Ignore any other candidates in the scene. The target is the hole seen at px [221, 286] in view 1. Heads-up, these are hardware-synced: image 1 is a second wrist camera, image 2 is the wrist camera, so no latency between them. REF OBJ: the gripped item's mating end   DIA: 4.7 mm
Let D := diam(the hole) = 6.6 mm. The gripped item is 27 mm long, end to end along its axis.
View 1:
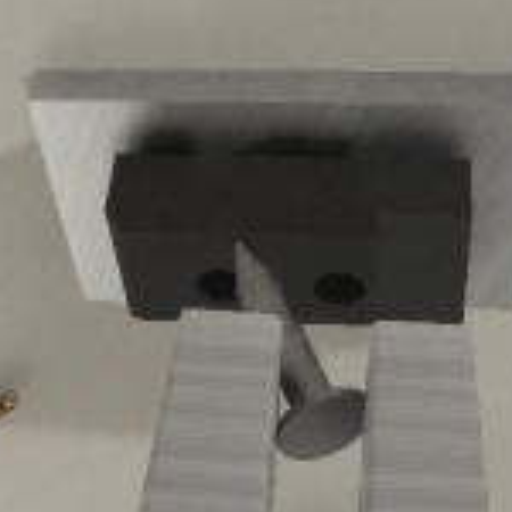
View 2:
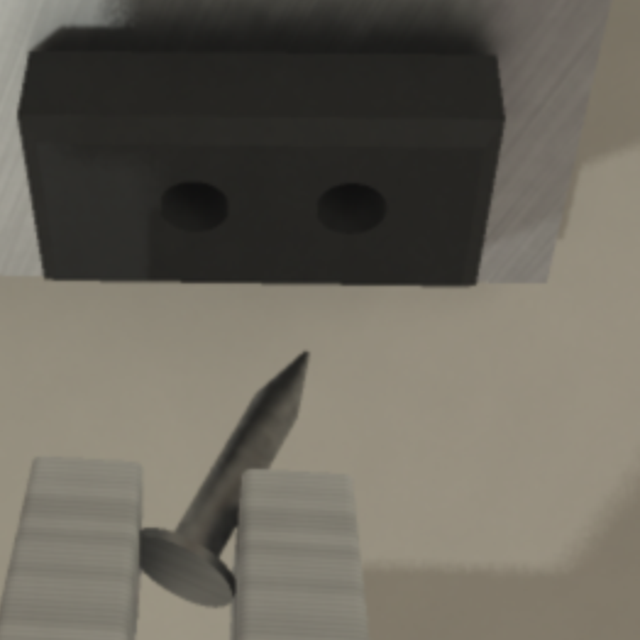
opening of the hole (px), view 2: x=351, y=209
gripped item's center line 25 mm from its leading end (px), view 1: x=319, y=415
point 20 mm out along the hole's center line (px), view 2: x=355, y=378
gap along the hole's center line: 0.51 cm
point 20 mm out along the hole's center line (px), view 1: x=205, y=426
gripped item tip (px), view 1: x=237, y=244
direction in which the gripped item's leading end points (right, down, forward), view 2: [0.45, -0.72, 0.52]
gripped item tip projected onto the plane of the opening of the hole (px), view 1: x=241, y=209
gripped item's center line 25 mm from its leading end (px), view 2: x=189, y=556
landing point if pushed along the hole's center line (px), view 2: x=306, y=314

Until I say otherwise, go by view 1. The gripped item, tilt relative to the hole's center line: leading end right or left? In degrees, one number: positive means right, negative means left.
-24

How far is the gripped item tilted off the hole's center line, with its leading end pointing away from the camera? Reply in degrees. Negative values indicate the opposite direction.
8

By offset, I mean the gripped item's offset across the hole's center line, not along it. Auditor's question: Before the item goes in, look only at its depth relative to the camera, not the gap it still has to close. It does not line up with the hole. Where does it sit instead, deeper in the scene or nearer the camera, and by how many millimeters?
Nearer the camera, 15.4 mm

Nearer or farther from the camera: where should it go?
farther
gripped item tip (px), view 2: x=306, y=353

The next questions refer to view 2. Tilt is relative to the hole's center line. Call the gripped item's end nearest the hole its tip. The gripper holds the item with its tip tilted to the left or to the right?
The tip is tilted to the right.

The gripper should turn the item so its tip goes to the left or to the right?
So the tip goes to the left.
